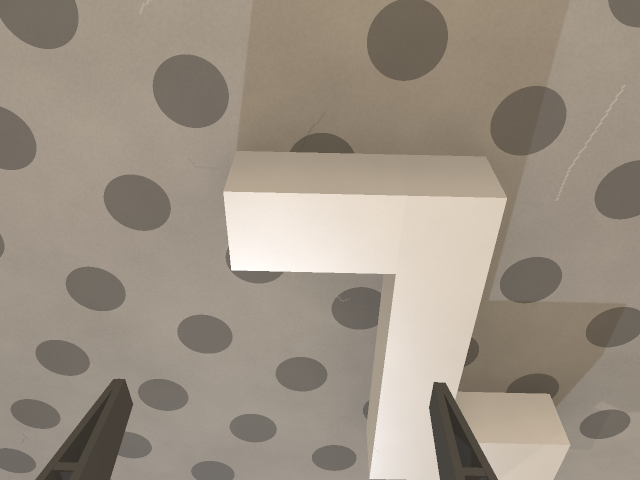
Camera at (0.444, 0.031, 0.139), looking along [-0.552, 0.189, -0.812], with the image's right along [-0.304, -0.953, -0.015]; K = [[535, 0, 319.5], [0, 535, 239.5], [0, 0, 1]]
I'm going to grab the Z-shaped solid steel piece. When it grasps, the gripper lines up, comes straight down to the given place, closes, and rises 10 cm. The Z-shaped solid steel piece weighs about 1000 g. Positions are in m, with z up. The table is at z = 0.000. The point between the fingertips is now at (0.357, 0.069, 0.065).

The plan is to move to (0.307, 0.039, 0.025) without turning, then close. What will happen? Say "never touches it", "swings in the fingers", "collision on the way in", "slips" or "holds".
never touches it

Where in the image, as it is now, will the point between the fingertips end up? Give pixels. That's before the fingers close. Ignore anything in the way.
(432, 374)

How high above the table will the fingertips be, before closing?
0.025 m

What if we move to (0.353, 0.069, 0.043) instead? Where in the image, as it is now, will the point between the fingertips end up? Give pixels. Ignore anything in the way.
(292, 335)

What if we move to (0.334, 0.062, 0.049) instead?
(339, 394)

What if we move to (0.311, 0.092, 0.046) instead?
(266, 452)

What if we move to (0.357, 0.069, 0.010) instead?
(293, 242)
